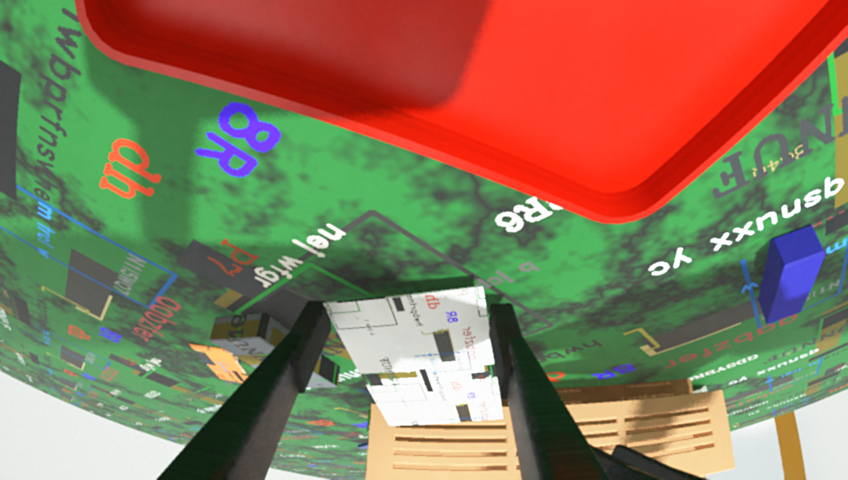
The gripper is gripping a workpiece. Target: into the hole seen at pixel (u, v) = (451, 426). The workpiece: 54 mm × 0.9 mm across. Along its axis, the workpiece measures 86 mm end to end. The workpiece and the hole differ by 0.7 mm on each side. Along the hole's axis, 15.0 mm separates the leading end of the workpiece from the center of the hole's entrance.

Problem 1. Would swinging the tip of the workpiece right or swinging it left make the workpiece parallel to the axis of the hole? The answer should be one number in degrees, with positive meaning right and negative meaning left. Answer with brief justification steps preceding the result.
Tip at [445, 422]
50 mm back along its center line: [422, 361]
If it were straight, that would be at [447, 394]
The difference has a component of 25.0 px left
At about 2.7 px/mm, that's 25.0 / 2.7 = 9.3 mm
Its tail end leans asin(9.3 / 50) = 11° that way, so its tip points right
Answer: -11
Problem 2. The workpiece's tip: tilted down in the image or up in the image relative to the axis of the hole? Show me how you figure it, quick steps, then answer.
Tip at [445, 422]
50 mm back along its center line: [422, 361]
If it were straight, that would be at [447, 394]
The difference has a component of 35.5 px up in the image
At about 2.52 px/mm, that's 35.5 / 2.52 = 14.1 mm
Its tail end leans asin(14.1 / 50) = 16° that way, so its tip points down in the image
Answer: down
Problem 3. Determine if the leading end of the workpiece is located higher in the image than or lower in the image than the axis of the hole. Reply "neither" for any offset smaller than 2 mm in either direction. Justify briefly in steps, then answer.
Tip at [445, 422], hole at [451, 426]
Gap along the axis ≈ 15.0 mm
Pushed straight in, it lands at [444, 428]
Its miss has a component of 2.4 px down in the image
Scale that way ≈ 1.9 px/mm
Offset = 2.4 / 1.9 = 1.3 mm
Answer: neither
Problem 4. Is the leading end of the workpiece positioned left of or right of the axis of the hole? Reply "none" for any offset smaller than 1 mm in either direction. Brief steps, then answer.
Tip at [445, 422], hole at [451, 426]
Gap along the axis ≈ 15.0 mm
Pushed straight in, it lands at [444, 428]
Its miss has a component of 6.5 px left
Scale that way ≈ 2.0 px/mm
Offset = 6.5 / 2.0 = 3.2 mm
Answer: left
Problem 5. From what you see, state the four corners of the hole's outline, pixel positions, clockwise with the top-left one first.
[396, 422], [505, 423], [505, 428], [395, 426]
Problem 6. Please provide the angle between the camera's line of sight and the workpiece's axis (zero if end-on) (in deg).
30
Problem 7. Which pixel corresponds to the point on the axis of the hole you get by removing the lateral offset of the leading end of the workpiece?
[452, 419]
